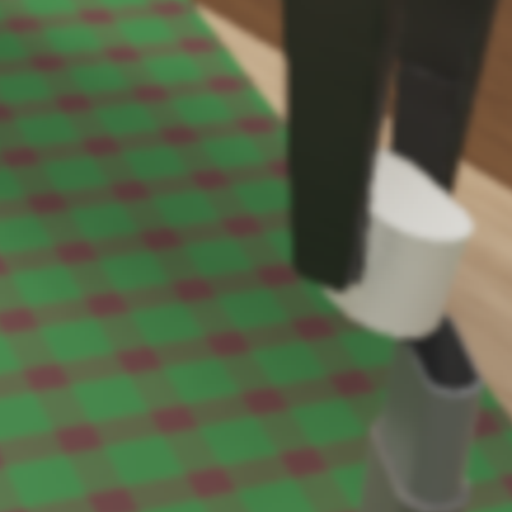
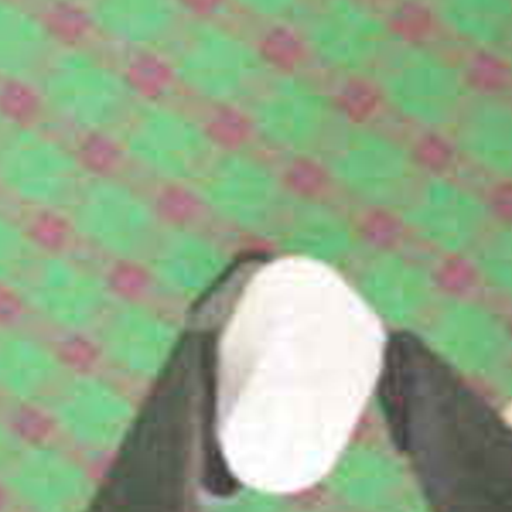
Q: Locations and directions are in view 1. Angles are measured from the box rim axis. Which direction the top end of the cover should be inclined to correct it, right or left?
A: It should be inclined to the left.
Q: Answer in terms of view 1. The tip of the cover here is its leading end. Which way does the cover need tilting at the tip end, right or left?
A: Right
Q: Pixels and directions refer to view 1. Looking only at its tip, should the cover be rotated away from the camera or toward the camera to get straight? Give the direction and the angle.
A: Away from the camera, 8°
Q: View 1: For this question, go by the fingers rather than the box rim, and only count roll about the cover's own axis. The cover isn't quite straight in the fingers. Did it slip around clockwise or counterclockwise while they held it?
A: It slipped around clockwise, 26 degrees.
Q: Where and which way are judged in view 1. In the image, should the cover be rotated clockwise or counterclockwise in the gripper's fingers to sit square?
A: counterclockwise
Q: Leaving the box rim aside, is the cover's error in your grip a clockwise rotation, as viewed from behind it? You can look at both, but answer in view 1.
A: Yes
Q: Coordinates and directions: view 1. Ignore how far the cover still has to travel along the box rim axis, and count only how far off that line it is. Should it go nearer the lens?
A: Yes
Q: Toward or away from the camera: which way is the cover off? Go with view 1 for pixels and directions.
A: Away from the camera
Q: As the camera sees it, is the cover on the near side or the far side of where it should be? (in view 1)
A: the far side
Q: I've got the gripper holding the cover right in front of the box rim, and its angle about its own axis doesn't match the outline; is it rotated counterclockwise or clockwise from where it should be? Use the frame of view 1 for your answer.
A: It's rotated 18° counterclockwise from where it should be.
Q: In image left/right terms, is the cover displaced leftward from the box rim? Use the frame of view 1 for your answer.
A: Yes
